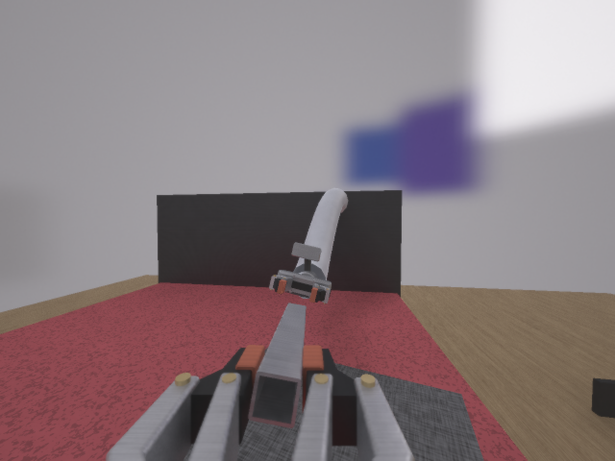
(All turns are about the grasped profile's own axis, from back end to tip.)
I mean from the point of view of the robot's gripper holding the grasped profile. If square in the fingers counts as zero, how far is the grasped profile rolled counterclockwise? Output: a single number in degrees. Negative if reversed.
-10
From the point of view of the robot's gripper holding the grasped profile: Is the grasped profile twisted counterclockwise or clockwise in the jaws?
Clockwise
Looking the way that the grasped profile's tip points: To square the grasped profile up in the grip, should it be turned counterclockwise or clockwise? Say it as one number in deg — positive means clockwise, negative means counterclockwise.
-10
